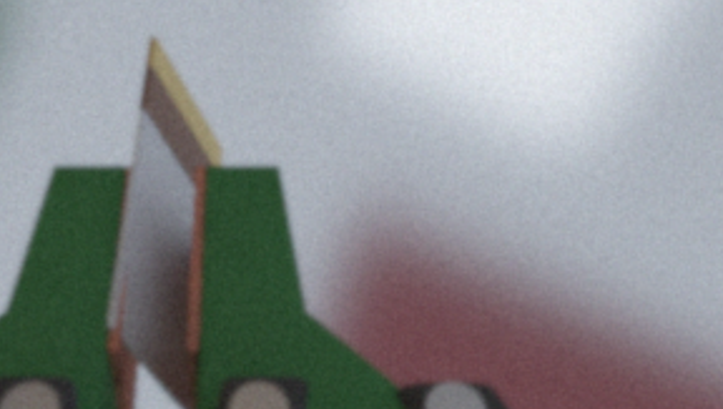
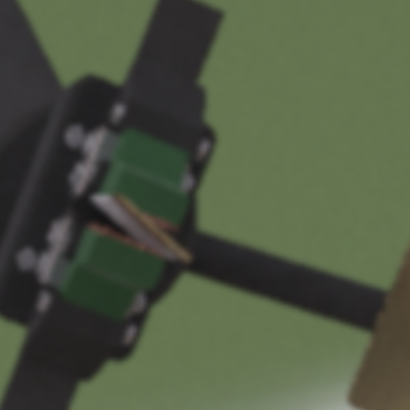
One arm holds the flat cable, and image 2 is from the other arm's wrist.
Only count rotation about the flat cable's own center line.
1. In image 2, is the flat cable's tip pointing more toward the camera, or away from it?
toward
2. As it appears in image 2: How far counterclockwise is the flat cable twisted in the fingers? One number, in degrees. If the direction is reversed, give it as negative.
-19.7
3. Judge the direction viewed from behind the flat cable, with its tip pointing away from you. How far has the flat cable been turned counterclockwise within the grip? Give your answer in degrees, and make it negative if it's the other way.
19.7
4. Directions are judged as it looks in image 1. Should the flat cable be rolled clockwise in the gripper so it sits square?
yes
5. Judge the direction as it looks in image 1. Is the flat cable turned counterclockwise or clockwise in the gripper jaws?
counterclockwise
